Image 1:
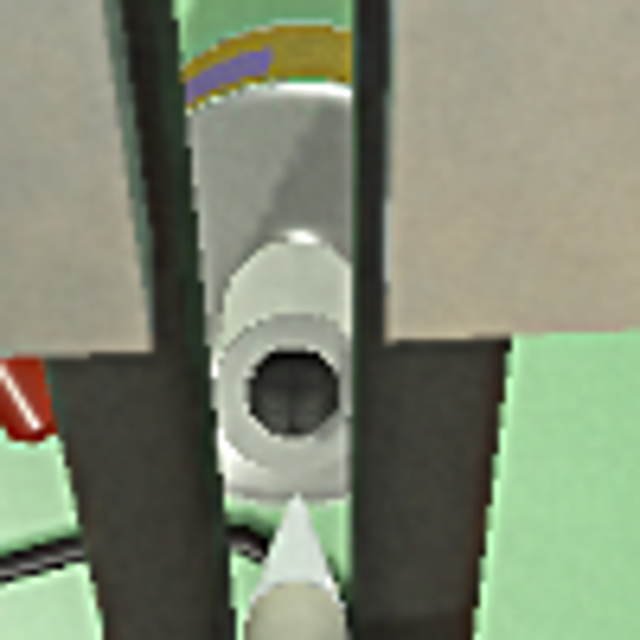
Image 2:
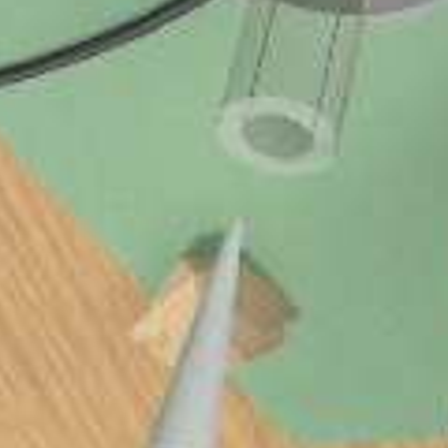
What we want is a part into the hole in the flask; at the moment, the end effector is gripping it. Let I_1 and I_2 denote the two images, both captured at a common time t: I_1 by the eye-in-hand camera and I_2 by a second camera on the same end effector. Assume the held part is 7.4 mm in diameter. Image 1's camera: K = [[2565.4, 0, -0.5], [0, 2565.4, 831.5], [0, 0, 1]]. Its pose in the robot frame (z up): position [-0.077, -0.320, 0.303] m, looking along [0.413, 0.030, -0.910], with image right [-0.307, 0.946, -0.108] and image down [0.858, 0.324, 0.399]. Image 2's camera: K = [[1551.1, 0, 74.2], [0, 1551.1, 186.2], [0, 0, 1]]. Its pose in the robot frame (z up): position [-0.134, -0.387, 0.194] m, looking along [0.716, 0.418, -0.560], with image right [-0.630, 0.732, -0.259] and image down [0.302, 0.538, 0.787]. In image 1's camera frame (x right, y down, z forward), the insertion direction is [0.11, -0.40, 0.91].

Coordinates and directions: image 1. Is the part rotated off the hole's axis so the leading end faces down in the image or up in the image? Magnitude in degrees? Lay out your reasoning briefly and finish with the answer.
Leading end at (296, 505)
30 mm back along its center line: (295, 622)
If it were straight, that would be at (295, 622)
The difference has a component of 0.0 px down in the image
At about 13.09 px/mm, that's 0.0 / 13.09 = 0.0 mm
Its back end leans asin(0.0 / 30) = 0° that way
Final answer: 0°
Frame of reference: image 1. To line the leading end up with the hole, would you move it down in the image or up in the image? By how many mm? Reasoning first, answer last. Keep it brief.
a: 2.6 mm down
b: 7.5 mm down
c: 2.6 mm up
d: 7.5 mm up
Leading end at (296, 505), hole at (293, 393)
Gap along the axis ≈ 7.7 mm
Pushed straight in, it lands at (296, 479)
Its miss has a component of 86.2 px down in the image
Scale that way ≈ 11.47 px/mm
Offset = 86.2 / 11.47 = 7.5 mm
Final answer: d
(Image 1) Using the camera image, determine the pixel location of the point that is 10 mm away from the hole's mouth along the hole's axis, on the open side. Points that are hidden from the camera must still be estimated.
(292, 423)
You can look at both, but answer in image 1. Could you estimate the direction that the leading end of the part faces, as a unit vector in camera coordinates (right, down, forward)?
[0.11, -0.40, 0.91]
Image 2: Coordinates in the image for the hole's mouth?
(276, 136)
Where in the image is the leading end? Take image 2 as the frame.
(236, 223)
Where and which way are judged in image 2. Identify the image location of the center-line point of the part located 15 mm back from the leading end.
(208, 336)
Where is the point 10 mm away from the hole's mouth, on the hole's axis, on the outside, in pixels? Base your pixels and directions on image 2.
(259, 208)
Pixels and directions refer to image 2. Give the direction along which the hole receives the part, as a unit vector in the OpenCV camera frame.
[0.26, -0.79, 0.56]
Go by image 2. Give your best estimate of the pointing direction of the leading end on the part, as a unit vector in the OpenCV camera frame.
[0.26, -0.79, 0.56]
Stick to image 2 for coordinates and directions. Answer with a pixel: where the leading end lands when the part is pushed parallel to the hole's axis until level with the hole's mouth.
(249, 170)
